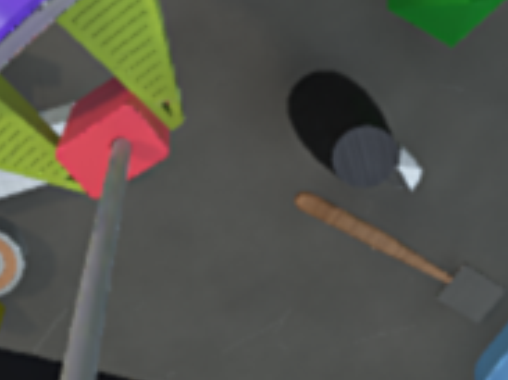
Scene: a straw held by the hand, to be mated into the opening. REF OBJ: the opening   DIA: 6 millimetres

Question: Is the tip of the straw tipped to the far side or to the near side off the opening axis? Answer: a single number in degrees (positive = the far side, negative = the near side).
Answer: 4
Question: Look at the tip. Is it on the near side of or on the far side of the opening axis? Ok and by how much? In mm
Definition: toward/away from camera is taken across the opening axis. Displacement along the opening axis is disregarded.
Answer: near side, 1.4 mm
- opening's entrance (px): [121, 146]
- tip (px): [122, 146]
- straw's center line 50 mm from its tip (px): [106, 226]
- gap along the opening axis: 2.9 mm
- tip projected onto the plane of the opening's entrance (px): [123, 142]
